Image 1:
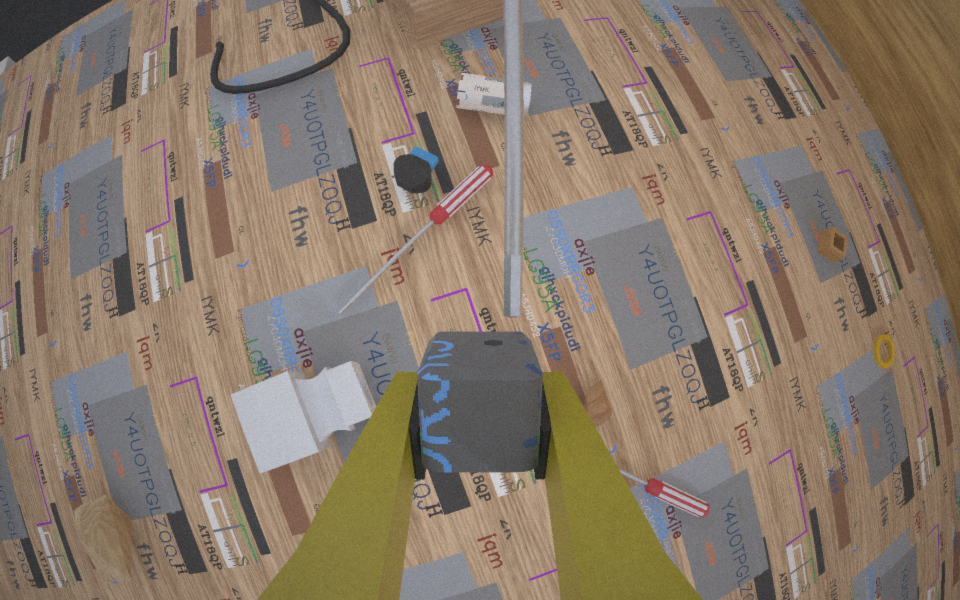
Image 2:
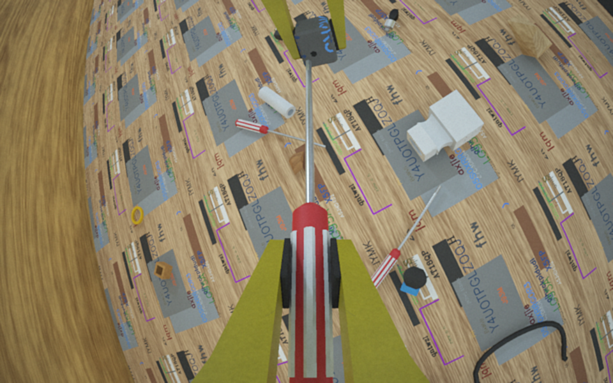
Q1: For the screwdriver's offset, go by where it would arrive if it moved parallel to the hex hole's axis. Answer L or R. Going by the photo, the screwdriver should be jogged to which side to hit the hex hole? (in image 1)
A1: L
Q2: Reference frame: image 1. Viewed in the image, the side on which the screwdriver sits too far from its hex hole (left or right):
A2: Right
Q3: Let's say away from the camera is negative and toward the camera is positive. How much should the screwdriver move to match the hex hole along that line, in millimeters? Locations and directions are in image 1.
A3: +1.7 mm
